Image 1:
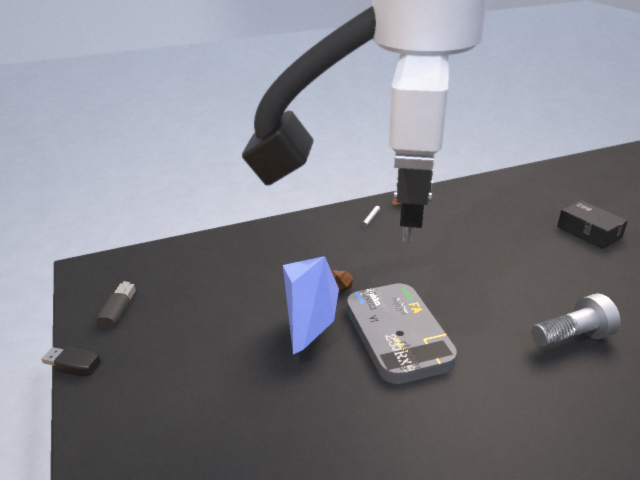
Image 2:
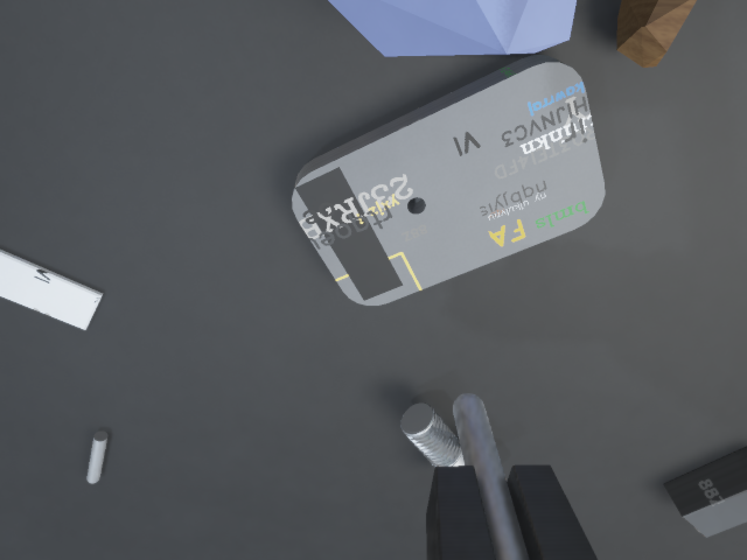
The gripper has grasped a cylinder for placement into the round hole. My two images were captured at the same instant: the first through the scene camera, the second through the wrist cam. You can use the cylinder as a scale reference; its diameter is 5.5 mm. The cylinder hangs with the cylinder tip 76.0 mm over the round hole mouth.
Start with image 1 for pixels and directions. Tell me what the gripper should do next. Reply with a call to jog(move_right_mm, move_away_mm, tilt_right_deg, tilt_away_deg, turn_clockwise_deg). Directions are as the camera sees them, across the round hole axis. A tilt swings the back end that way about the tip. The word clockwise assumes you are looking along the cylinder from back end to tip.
jog(0.0, -0.1, 0, 0, 0)
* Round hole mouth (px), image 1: (399, 333)
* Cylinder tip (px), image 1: (406, 242)
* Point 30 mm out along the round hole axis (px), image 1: (402, 300)
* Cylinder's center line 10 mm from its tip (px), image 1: (407, 229)
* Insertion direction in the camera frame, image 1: [0.02, 0.84, 0.54]
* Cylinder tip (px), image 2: (465, 397)
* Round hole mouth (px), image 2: (416, 205)
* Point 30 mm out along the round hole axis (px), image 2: (429, 258)
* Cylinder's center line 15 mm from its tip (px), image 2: (485, 473)
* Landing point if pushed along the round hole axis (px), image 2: (416, 205)
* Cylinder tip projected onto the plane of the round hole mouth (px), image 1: (399, 333)
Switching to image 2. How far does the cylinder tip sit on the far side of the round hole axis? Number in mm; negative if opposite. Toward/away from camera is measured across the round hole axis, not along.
0.0
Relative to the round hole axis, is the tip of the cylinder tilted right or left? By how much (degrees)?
0 degrees
